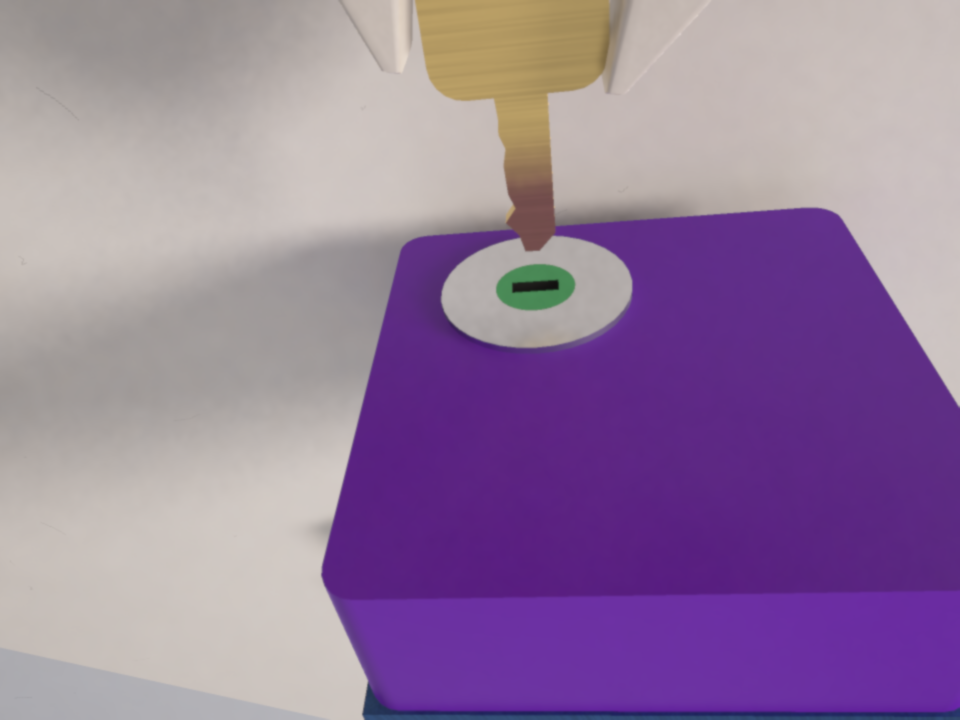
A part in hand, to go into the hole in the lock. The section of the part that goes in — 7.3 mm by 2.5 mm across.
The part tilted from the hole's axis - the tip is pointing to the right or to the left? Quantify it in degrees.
0°

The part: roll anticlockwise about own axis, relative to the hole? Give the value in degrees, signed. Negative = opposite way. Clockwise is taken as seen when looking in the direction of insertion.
0

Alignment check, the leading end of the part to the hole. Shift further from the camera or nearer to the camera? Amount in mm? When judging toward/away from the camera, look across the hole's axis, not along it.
Further, 4 mm

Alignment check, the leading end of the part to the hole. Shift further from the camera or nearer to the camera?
Further

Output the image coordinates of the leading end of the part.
[532, 246]

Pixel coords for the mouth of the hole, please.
[535, 286]

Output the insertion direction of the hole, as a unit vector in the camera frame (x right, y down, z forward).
[0.12, 0.75, 0.65]

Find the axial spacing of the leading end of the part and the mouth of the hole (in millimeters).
10 mm

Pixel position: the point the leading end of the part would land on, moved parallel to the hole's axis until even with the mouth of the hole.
[537, 299]
